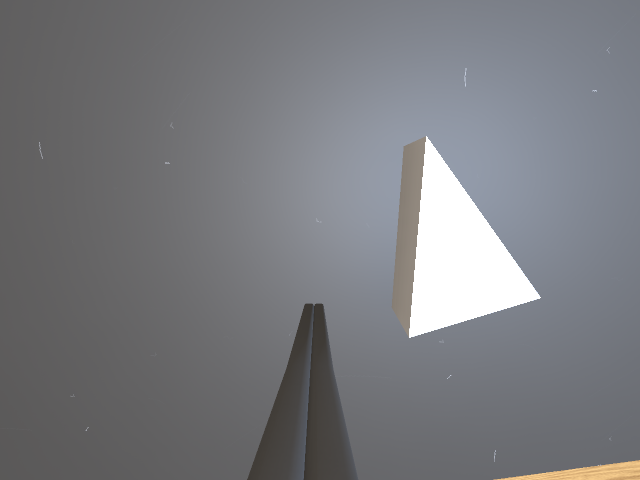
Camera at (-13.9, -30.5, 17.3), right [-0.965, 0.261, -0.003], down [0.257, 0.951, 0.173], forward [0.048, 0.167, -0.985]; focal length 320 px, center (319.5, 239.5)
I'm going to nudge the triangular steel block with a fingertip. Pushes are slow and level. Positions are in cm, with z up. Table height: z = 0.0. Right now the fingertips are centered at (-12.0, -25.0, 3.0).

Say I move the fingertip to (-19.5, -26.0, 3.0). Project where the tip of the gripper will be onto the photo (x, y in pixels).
(464, 248)

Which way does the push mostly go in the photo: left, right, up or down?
right

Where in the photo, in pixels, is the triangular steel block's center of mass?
(443, 252)

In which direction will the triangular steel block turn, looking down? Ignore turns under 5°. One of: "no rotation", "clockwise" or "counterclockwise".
no rotation

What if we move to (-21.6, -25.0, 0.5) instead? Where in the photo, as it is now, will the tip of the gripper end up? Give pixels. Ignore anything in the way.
(486, 247)

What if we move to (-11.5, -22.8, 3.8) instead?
(314, 362)

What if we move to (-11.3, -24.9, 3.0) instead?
(300, 313)
